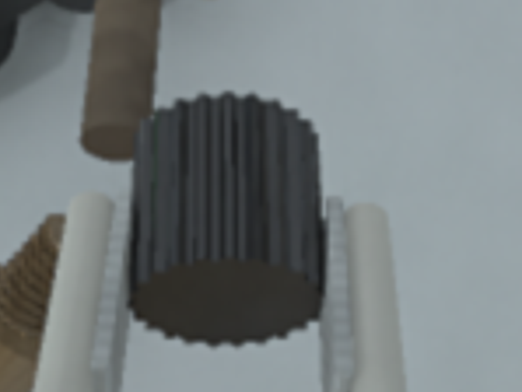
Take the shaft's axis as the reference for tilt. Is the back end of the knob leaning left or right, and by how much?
Right, 2°
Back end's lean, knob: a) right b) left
a
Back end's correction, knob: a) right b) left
b
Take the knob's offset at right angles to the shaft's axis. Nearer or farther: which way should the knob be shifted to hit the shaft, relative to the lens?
Farther
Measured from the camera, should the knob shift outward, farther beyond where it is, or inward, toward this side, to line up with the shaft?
Outward
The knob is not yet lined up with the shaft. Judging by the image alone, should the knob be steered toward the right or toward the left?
Toward the left
